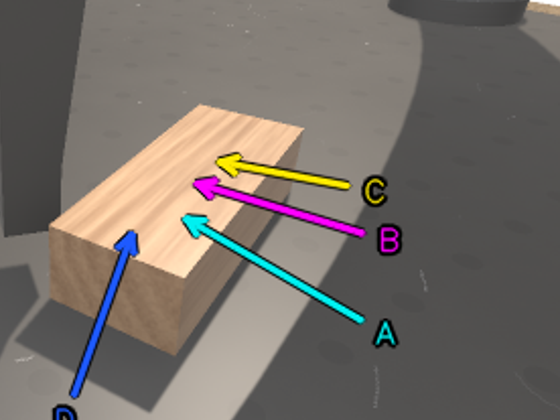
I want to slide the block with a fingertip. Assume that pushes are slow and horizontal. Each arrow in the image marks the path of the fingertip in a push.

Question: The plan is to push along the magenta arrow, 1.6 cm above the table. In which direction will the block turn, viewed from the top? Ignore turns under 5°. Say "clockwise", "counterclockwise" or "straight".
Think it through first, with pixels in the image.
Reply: The push goes from (362, 233) to (197, 183).
In the image, it goes mostly left.
The center of mass is at (189, 204). Projected to the push's height, it's at (190, 197).
The push's line passes above the center of mass.
Pushing left, above the center of mass, turns it counterclockwise.
Answer: counterclockwise
